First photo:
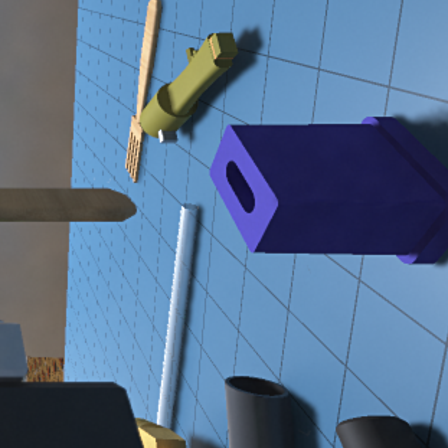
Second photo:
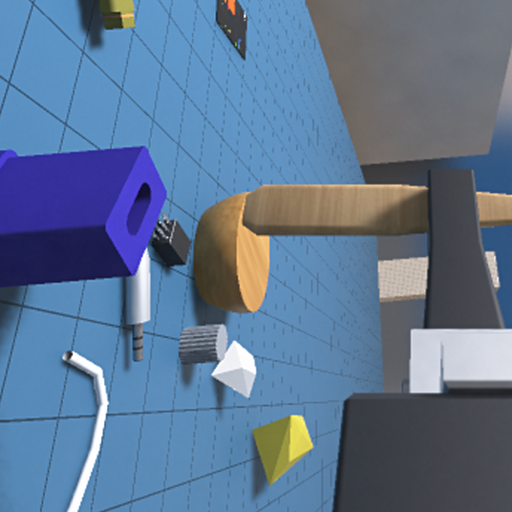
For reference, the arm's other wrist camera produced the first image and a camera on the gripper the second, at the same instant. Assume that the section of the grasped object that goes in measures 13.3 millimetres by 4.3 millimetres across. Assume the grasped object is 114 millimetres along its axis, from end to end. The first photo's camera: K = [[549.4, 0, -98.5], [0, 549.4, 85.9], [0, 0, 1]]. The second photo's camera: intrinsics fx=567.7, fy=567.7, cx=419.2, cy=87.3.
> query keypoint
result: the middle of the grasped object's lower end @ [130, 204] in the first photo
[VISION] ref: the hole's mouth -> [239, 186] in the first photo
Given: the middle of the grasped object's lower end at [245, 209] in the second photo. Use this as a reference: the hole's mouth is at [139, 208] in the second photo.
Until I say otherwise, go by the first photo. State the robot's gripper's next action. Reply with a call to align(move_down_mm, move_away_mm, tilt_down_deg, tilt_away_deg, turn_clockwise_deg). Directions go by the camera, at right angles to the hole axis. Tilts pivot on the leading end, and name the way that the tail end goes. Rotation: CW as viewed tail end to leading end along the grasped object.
align(-4.9, 2.3, 0, 5, 21)
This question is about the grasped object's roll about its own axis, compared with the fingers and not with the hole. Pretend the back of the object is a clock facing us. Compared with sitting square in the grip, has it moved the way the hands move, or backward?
It has moved backward, 21°.
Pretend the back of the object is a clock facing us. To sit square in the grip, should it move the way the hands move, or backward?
It should move the way the hands move, 21°.
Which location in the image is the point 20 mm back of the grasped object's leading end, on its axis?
[53, 204]
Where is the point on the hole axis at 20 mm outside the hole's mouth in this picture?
[160, 185]
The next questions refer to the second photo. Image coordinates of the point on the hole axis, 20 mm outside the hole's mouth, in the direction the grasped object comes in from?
[216, 201]
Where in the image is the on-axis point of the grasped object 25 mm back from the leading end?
[344, 209]
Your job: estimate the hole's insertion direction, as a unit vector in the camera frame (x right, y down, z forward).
[-1.00, 0.08, -0.02]
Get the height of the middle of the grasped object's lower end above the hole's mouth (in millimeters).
29
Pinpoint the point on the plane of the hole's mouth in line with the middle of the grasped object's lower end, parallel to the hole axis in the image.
[130, 219]
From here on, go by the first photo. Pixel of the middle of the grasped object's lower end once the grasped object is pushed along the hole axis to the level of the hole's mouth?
[246, 205]
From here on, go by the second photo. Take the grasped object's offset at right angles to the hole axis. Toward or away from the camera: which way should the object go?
Away from the camera
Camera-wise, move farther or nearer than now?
Farther
